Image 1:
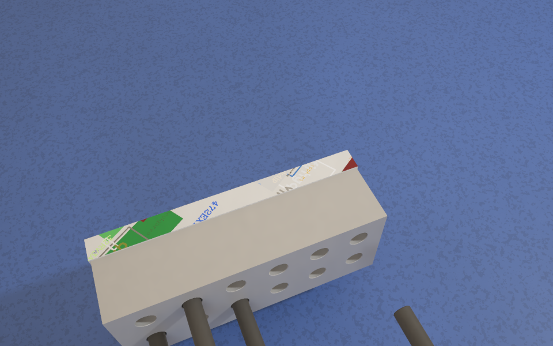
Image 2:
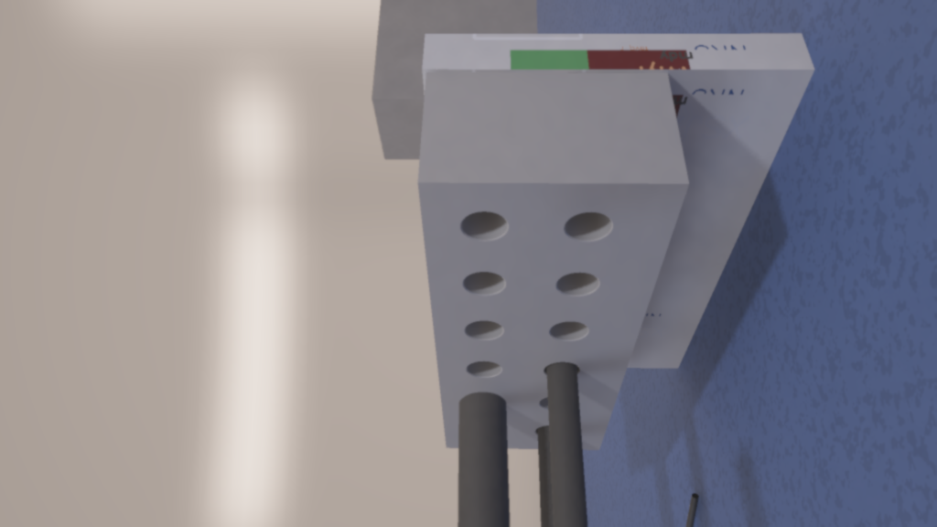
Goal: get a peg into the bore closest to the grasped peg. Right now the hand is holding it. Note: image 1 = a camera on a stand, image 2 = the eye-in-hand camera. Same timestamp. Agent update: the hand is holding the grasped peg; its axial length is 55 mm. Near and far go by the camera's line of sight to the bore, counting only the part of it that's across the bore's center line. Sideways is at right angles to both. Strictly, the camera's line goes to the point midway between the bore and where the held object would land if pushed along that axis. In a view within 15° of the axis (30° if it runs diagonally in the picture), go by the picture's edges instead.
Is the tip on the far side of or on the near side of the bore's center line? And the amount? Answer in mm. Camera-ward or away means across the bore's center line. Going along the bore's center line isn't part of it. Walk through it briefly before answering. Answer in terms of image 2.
Image 2: tip at (482, 401), bore at (484, 226)
Image 1: tip at (401, 310), bore at (358, 238)
Let g be the gap along the axis, d the offset away from image 2's camera, and s the offset to the right in image 2
s ≈ 0.0 mm
In image 2 it looks 27.8 mm out along the axis: 0.79 g + 0.61 d = 27.8
In image 1 it looks 0.3 mm across the axis (right is positive): -0.94 d - 0.35 s = 0.3
Solving: g = 35.4 mm, d = -0.3 mm
=> Near side, 0.3 mm
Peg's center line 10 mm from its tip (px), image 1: (414, 332)
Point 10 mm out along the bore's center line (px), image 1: (369, 257)
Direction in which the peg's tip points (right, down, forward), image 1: [-0.40, -0.74, 0.54]
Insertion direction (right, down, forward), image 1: [-0.38, -0.74, 0.56]
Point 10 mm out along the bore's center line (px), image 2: (483, 270)
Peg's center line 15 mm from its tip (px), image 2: (483, 494)
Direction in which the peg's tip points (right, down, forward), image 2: [0.00, -0.81, 0.59]
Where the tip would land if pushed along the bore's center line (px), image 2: (484, 225)
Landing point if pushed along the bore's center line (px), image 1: (359, 238)
